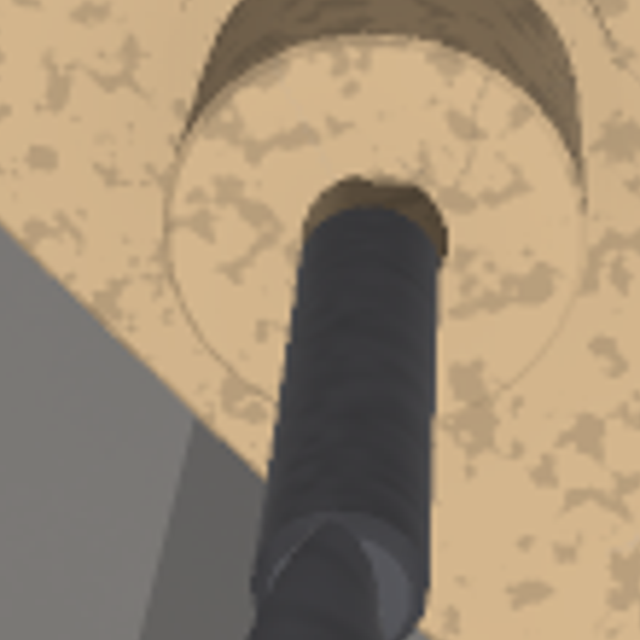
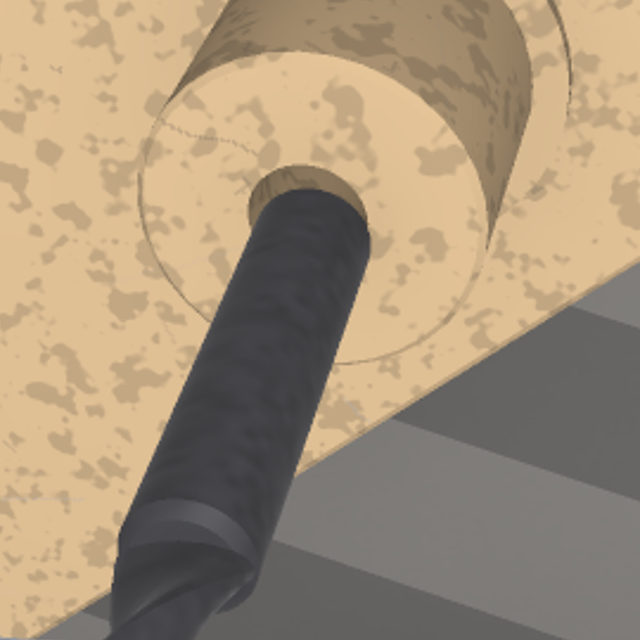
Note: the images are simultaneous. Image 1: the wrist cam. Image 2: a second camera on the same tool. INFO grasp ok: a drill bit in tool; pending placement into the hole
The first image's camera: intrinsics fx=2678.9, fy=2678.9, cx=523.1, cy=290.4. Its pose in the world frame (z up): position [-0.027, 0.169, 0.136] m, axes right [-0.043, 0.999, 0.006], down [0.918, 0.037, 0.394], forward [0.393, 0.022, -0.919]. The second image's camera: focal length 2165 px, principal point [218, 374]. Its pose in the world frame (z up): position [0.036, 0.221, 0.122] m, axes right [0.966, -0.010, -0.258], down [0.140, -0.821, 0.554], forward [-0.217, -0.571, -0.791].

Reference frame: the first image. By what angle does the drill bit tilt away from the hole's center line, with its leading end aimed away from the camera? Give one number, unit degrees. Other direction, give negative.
-2
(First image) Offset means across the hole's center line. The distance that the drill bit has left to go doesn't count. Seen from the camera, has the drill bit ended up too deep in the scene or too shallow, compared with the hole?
Too deep
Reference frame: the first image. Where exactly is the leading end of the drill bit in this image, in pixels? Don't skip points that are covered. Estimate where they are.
[369, 265]
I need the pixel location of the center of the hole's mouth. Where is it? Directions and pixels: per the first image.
[374, 241]
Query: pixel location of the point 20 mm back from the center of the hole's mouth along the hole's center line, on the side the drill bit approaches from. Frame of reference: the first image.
[349, 454]
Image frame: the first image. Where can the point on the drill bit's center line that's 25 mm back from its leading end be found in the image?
[341, 572]
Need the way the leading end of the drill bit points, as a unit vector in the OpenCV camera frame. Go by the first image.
[-0.01, -0.42, 0.91]
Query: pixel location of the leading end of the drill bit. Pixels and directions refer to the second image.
[314, 234]
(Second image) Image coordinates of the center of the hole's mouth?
[307, 219]
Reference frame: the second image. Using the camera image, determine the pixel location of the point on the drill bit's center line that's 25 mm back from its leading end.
[193, 542]
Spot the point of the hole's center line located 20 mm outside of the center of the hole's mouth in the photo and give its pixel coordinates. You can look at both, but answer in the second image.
[202, 451]
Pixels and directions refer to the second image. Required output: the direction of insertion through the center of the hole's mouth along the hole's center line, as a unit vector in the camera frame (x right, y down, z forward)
[0.26, -0.55, 0.79]
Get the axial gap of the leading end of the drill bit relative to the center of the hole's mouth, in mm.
1 mm
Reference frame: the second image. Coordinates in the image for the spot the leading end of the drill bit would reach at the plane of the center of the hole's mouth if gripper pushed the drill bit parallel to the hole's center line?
[319, 223]
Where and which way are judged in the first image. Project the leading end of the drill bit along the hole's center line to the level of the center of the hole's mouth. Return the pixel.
[370, 255]
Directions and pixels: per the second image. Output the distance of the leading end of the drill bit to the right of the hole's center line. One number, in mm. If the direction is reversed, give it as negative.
1
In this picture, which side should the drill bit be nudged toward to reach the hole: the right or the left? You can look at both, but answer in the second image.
It should be nudged toward the left.
